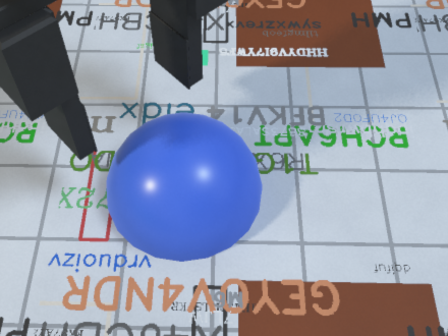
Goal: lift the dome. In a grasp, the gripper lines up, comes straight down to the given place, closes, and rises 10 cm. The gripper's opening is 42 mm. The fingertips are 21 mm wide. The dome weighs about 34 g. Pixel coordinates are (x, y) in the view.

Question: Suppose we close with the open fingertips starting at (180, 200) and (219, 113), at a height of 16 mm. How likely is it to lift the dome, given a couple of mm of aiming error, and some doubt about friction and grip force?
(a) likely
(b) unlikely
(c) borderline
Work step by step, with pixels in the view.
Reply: Way in: a finger hits the dome at (167, 181).
Answer: b
